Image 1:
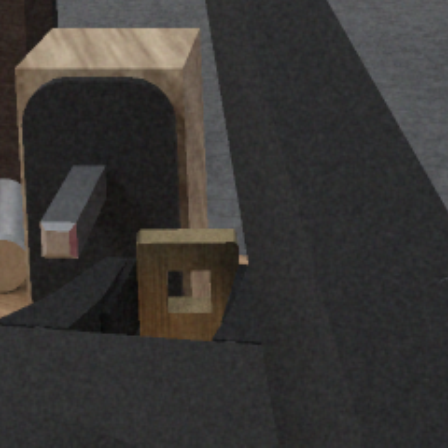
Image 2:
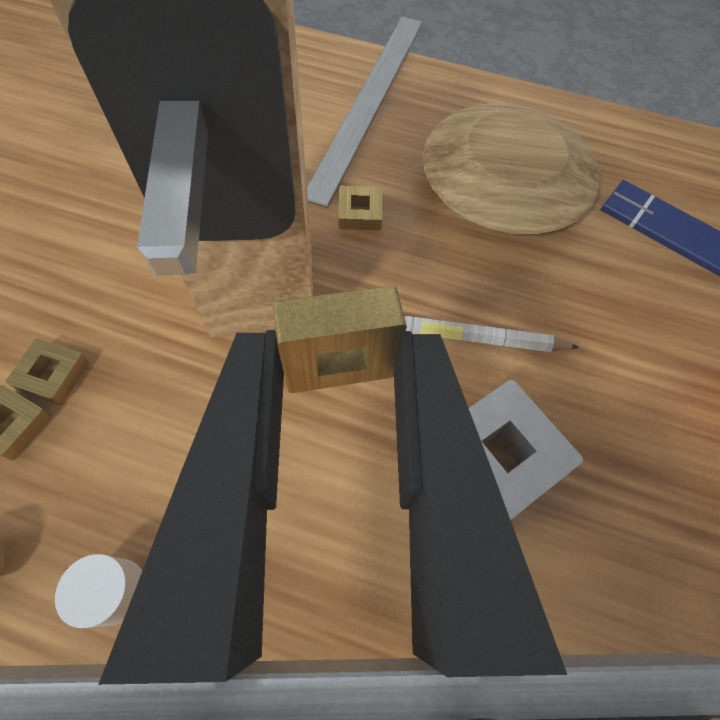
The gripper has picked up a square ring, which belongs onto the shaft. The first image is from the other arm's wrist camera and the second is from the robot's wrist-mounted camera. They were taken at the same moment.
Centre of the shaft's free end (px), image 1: (57, 242)
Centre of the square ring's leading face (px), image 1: (188, 276)
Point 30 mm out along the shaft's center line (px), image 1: (29, 296)
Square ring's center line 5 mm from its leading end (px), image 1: (188, 285)
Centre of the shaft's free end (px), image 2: (167, 266)
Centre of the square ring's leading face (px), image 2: (335, 324)
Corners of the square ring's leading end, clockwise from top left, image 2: (271, 300), (397, 283), (386, 342), (283, 358)
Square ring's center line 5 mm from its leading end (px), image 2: (339, 347)
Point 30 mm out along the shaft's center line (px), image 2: (149, 409)
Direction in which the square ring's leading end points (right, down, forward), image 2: [-0.18, -0.89, 0.43]
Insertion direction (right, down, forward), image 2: [-0.07, -0.90, 0.44]
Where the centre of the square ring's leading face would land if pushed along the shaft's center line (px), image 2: (332, 264)
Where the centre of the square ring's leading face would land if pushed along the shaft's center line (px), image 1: (194, 251)
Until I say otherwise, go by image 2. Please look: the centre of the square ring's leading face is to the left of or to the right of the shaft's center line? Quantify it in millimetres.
Right, 32.3 mm
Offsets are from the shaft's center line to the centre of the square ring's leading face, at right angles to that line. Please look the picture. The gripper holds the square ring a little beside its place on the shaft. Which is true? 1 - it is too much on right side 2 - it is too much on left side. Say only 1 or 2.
1
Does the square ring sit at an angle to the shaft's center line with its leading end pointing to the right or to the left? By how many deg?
Left, 6 deg
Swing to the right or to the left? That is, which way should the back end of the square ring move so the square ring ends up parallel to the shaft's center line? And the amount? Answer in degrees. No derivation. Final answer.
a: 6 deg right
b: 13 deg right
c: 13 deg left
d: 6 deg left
d
